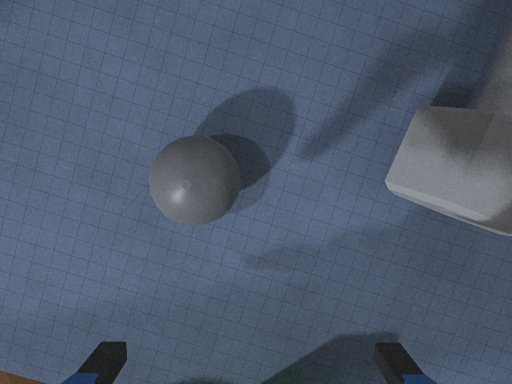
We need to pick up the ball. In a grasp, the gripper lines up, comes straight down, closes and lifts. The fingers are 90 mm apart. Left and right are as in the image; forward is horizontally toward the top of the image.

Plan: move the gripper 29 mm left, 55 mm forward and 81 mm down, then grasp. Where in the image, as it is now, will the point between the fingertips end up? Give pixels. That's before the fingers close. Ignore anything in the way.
(202, 183)

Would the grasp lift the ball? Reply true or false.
true

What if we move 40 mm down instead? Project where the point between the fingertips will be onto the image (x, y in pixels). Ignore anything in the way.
(251, 301)

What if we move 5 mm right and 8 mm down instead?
(265, 339)

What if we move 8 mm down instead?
(251, 339)
